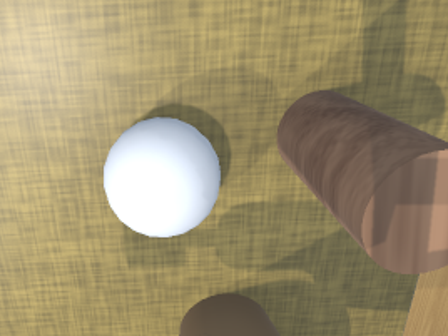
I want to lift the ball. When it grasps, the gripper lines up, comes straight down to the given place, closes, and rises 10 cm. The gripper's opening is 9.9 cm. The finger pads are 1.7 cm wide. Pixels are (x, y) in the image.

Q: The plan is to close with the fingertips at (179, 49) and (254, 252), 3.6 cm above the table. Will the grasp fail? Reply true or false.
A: true
